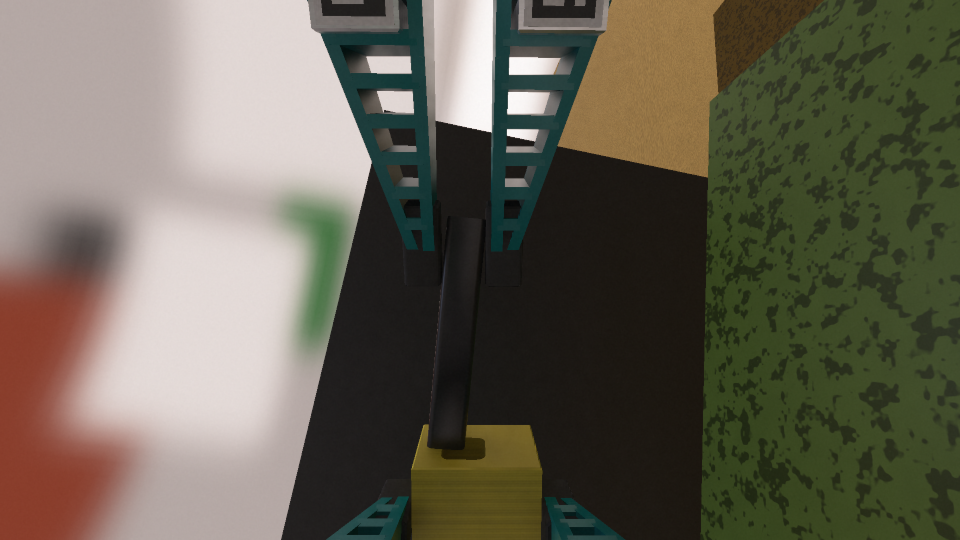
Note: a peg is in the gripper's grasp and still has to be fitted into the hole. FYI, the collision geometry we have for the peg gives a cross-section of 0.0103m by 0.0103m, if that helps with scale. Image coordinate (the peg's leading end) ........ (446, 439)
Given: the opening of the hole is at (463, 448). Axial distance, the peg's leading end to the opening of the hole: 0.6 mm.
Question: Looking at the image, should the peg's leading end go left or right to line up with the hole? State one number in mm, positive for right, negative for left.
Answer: +4.9
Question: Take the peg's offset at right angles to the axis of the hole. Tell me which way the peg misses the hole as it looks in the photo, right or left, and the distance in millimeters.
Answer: Left, 4.9 millimeters
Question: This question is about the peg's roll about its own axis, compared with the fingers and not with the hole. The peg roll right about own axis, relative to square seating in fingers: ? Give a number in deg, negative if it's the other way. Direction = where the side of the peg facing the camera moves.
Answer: +3
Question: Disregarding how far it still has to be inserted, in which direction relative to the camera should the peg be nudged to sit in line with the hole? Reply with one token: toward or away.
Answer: toward
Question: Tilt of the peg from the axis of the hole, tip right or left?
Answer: Left
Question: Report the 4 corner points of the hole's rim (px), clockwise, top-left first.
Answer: (443, 437), (484, 437), (485, 459), (440, 459)
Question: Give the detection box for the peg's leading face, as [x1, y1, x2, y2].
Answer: [426, 430, 464, 450]
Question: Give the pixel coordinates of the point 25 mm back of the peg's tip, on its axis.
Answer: (454, 353)
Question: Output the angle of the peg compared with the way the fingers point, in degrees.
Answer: 16
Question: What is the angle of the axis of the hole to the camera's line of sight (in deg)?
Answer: 62
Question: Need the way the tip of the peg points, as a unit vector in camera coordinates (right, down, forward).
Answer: [-0.10, 0.99, 0.10]
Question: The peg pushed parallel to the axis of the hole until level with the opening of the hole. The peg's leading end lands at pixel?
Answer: (446, 442)
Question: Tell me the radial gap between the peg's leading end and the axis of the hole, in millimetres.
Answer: 6.1
